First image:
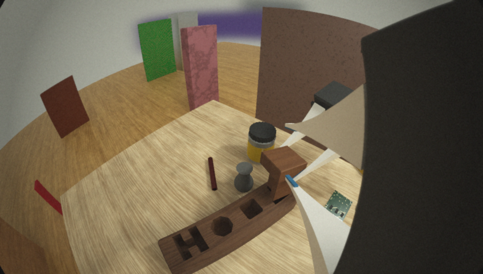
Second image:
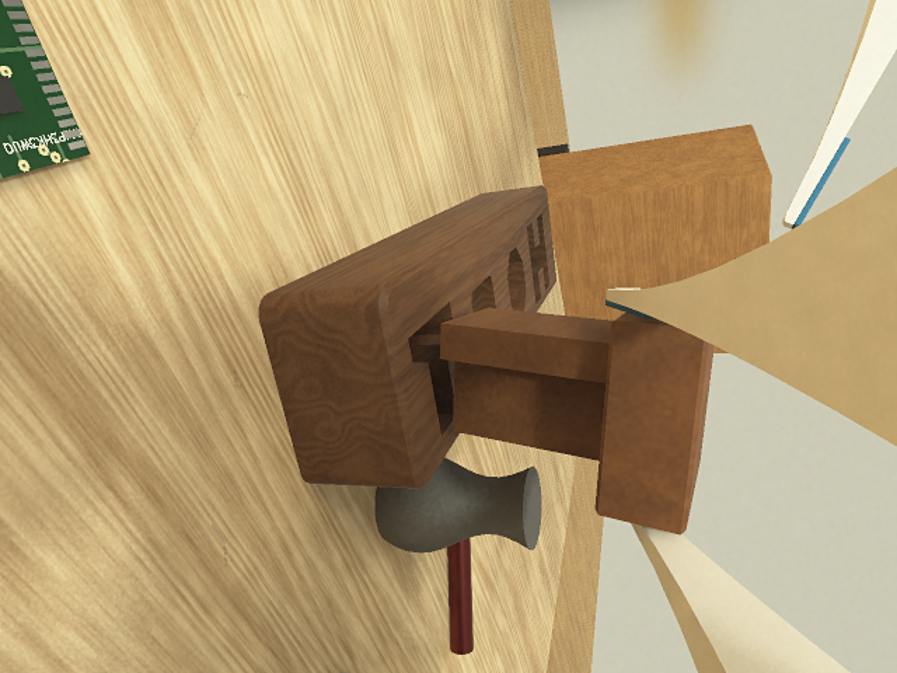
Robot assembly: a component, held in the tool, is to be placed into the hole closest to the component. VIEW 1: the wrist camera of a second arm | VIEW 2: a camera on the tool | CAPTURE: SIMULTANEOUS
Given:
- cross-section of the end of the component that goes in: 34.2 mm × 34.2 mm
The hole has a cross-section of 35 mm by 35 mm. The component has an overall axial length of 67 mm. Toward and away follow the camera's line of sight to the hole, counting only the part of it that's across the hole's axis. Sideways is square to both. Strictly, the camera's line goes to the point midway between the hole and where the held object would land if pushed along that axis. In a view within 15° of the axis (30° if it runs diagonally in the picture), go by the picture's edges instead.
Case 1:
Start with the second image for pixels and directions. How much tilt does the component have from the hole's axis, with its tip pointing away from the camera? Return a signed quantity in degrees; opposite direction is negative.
4
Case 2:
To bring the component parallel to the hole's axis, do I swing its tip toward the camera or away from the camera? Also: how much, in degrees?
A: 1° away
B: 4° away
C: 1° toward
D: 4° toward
D
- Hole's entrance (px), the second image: [440, 373]
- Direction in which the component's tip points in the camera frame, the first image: [-0.05, 0.87, 0.50]
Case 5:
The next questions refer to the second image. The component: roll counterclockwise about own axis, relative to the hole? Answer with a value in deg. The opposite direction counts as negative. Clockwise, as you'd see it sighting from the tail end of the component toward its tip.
-10
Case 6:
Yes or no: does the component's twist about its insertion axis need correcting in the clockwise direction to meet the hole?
No
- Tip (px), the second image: [464, 370]
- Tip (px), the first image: [276, 190]
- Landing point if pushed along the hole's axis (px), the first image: [275, 192]
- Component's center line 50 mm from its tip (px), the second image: [634, 396]
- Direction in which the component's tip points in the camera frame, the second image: [-0.90, -0.12, 0.43]
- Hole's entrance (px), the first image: [276, 191]
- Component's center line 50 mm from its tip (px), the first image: [282, 166]
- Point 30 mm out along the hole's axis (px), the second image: [537, 370]
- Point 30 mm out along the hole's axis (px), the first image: [279, 181]
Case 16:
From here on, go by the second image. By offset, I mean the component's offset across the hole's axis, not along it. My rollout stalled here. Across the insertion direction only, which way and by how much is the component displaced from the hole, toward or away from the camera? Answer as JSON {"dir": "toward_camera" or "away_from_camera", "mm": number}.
{"dir": "away_from_camera", "mm": 2.1}
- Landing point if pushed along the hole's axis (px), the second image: [442, 371]
